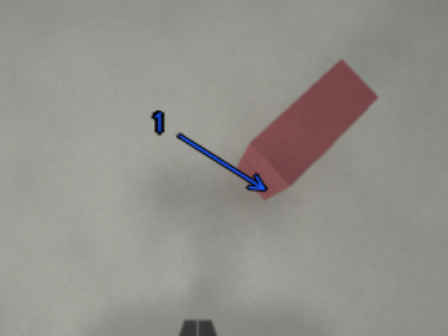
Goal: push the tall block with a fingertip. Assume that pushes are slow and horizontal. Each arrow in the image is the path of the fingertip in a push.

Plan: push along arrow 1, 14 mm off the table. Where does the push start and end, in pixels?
From (179, 135) to (263, 188)

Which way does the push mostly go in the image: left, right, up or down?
right

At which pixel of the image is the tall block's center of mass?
(300, 136)

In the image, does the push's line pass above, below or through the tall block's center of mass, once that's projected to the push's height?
Below it

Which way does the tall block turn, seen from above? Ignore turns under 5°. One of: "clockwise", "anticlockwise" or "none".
anticlockwise
